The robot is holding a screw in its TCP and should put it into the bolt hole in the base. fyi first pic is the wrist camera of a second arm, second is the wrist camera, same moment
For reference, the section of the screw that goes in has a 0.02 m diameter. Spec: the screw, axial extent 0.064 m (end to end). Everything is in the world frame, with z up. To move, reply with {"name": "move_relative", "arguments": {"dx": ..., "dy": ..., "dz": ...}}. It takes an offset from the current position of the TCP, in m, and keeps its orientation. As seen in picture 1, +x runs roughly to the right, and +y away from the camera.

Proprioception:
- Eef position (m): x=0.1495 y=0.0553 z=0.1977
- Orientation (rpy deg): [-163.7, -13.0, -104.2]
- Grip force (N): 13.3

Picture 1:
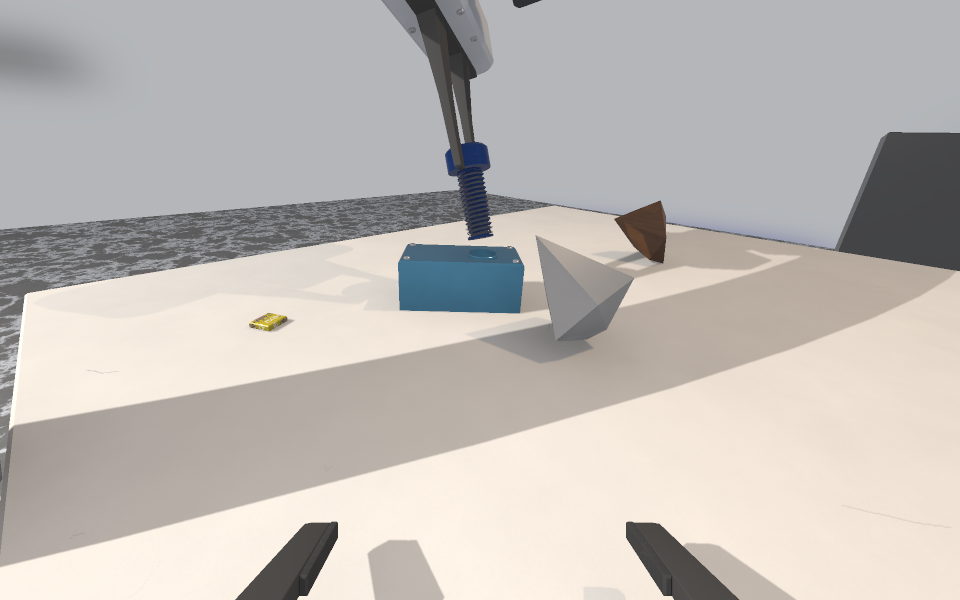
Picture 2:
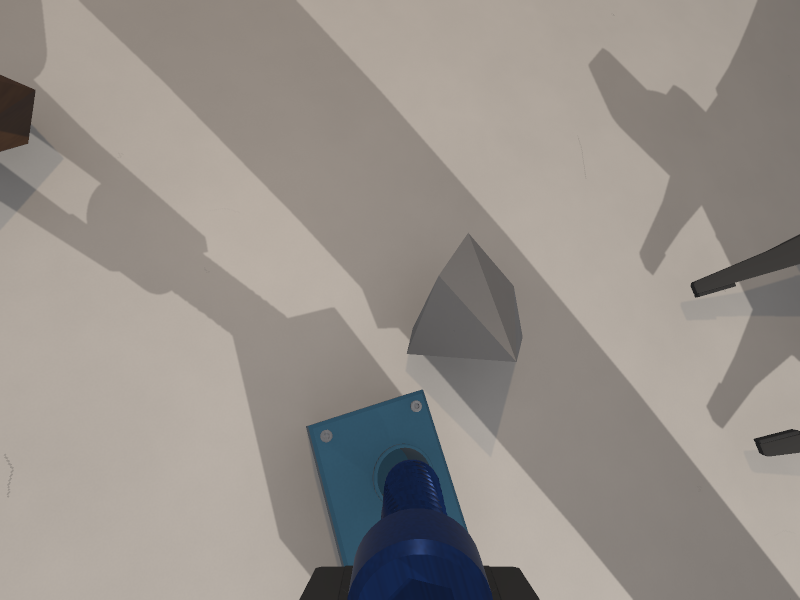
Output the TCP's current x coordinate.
0.1495
